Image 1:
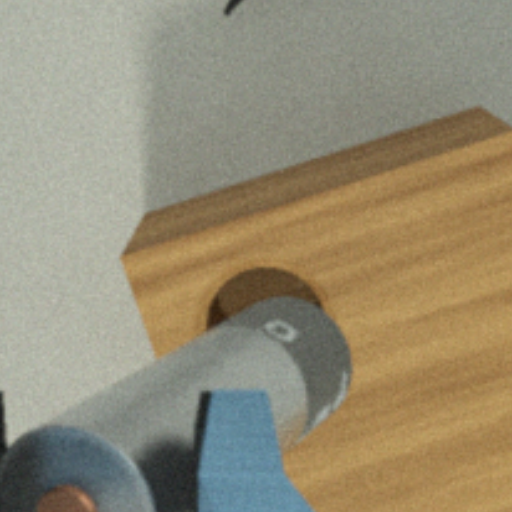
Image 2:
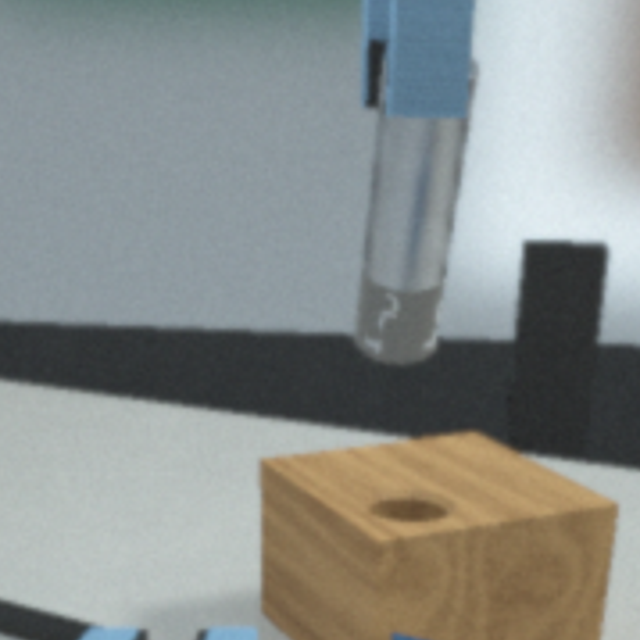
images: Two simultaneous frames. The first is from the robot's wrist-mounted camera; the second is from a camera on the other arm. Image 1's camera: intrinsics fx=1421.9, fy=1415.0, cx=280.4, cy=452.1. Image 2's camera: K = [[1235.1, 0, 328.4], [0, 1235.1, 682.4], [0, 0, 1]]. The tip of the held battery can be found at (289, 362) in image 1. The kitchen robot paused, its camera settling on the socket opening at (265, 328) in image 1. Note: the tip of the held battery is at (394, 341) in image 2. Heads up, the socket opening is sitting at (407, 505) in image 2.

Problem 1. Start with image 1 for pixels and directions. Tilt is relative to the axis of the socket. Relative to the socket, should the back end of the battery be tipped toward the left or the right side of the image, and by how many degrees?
Toward the right side, 21 degrees

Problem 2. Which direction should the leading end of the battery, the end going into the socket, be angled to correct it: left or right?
left

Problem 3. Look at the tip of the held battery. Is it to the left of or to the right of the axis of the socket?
Right

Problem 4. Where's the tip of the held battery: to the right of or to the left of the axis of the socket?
Right

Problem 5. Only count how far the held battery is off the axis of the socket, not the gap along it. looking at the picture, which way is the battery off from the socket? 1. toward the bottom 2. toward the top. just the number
2

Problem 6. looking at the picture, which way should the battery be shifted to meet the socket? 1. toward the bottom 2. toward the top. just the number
1
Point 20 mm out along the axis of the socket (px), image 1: (264, 355)
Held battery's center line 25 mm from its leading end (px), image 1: (226, 405)
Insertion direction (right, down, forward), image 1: [0.00, -0.32, 0.95]
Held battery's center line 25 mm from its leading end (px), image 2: (406, 252)
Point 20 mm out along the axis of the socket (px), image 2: (411, 433)
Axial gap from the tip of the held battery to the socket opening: 43.2 mm
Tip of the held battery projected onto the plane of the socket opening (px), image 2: (387, 500)
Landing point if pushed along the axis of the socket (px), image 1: (287, 301)

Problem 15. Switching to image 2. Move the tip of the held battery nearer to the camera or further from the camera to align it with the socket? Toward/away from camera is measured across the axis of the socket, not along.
Nearer

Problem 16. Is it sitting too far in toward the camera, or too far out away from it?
Too far out away from it

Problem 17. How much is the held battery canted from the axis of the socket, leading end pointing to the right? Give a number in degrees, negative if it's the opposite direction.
-4
